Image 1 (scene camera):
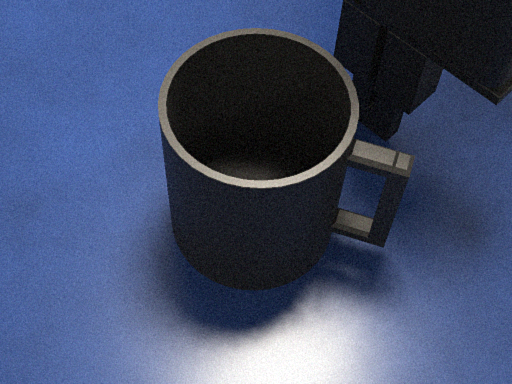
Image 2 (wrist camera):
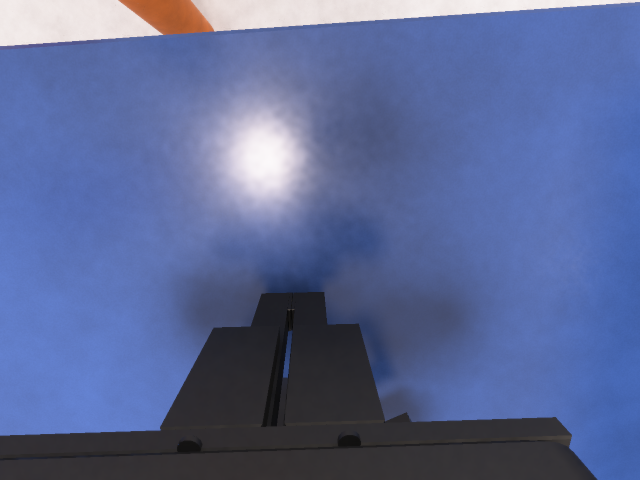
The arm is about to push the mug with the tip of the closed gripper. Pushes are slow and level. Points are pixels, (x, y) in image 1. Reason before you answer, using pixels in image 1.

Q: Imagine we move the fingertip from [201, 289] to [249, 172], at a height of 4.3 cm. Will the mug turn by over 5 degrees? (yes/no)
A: Center of mass: [266, 177]
Looking along the push, its line passes 0.8 cm left of the center of mass.
Pushing on the left turns it clockwise.
Answer: yes
